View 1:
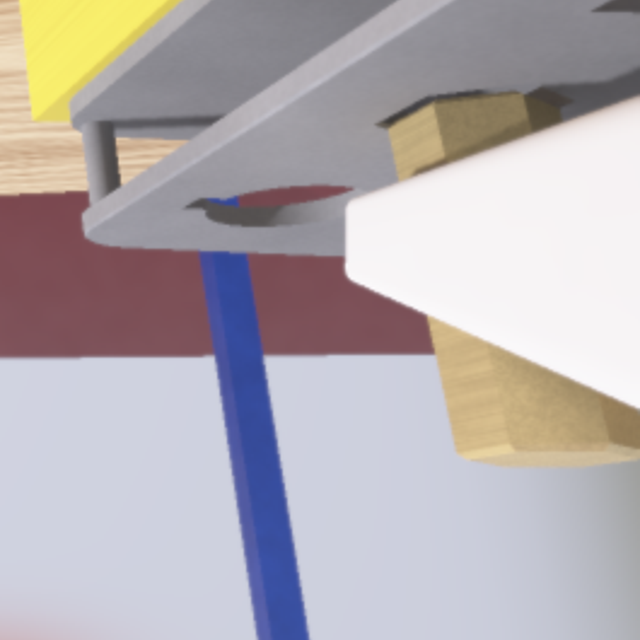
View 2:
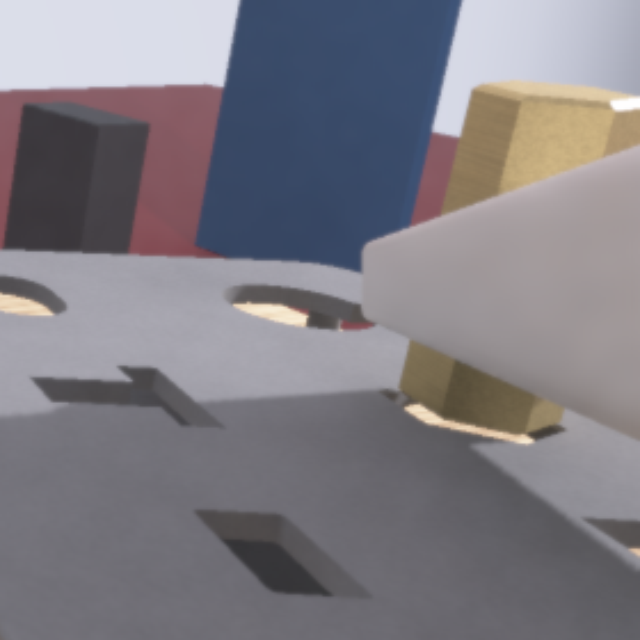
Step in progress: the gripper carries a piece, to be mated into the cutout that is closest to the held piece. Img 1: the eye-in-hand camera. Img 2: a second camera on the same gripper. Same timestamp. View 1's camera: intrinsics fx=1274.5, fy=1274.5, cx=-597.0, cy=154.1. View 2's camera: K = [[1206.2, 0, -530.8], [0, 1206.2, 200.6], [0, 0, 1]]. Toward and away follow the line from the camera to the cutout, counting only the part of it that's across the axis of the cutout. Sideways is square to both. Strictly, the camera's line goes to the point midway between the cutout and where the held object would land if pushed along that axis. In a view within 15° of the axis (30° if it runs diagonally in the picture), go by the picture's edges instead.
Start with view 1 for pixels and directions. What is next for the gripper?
Move the piece 0.6 mm to the far side. Then guide it straight in.
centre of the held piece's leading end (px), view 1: (470, 113)
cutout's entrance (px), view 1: (471, 113)
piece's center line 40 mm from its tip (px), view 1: (547, 443)
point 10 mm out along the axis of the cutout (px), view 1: (489, 190)
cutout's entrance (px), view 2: (469, 409)
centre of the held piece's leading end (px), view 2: (475, 409)
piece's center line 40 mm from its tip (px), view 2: (556, 105)
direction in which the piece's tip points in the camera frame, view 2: [-0.02, 0.96, 0.27]
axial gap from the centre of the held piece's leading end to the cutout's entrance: 0.2 mm
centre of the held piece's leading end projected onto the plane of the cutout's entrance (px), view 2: (475, 411)
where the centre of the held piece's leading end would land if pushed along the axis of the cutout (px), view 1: (469, 112)
